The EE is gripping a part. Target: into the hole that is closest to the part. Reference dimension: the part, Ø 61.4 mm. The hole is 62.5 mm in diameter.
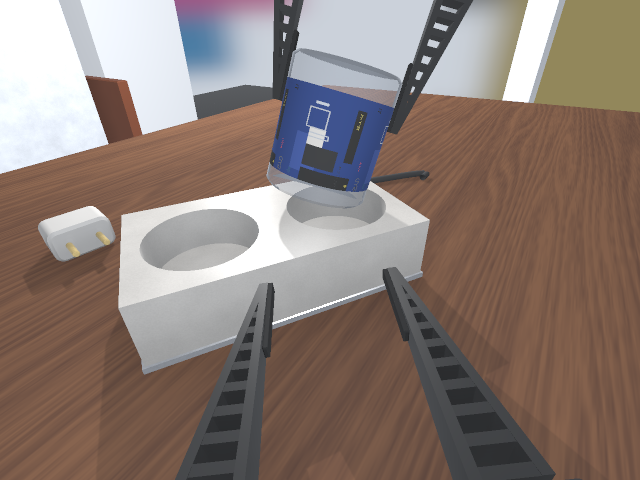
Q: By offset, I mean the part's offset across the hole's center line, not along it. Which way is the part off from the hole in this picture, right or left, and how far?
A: Left, 13.3 mm

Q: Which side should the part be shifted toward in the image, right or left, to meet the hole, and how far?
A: Right, 13.3 mm

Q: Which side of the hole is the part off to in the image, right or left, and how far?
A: Left, 13.3 mm

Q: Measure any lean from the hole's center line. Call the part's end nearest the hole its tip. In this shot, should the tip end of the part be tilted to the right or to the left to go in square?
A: It should be tilted to the right.

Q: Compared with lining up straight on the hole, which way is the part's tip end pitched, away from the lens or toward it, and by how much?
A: Toward the lens, 10°

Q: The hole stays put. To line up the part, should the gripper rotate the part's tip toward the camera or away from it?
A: Rotate the tip 10° away from the camera.
